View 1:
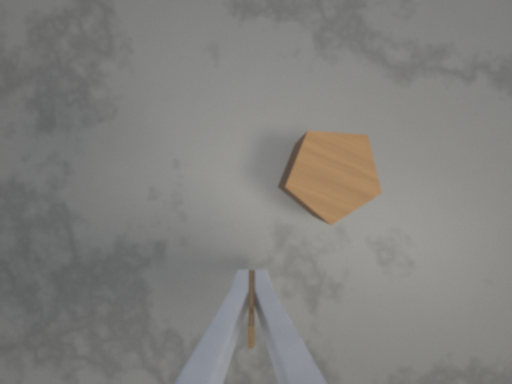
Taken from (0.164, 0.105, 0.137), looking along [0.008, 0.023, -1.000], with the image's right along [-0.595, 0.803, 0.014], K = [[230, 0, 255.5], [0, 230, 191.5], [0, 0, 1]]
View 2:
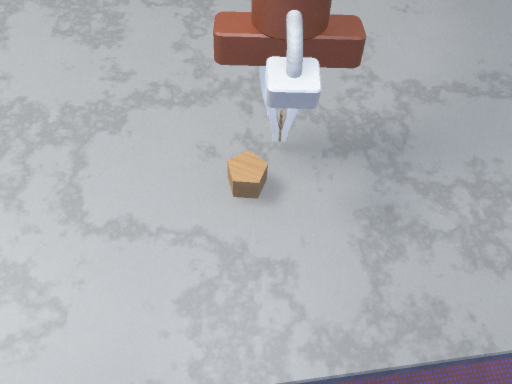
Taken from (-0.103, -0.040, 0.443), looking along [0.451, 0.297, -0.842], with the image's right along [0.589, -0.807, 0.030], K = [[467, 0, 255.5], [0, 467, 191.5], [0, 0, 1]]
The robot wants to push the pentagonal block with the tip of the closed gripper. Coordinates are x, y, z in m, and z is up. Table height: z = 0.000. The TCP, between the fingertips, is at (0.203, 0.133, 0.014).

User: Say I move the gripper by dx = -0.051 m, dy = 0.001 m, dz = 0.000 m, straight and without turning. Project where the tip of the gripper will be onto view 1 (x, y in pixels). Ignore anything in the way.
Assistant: (309, 202)

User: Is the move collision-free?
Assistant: No.
